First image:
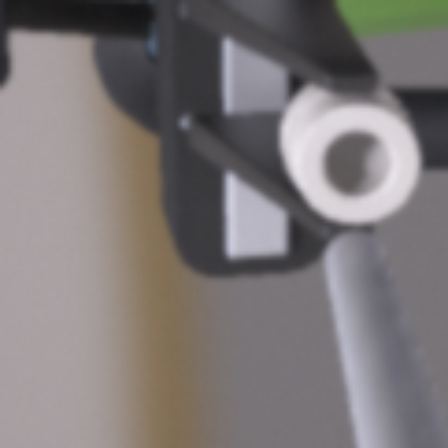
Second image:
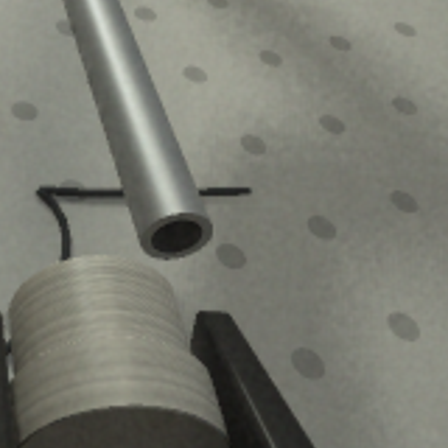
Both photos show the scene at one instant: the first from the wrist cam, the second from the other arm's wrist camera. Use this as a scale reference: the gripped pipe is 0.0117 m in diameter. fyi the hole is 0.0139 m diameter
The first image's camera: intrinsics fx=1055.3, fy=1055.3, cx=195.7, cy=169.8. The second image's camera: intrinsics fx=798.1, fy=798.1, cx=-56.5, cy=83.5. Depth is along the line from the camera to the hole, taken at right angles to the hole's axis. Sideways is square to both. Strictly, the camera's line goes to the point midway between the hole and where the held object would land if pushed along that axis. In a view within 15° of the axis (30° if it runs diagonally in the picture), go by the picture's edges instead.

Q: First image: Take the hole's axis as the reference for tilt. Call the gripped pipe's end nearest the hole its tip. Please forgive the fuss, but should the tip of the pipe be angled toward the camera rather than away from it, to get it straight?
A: Yes
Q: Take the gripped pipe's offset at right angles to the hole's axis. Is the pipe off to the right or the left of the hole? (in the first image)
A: It's off to the left.
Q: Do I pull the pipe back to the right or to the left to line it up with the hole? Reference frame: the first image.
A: right
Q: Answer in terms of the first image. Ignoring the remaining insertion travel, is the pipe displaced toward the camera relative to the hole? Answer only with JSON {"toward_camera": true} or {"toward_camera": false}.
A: {"toward_camera": false}
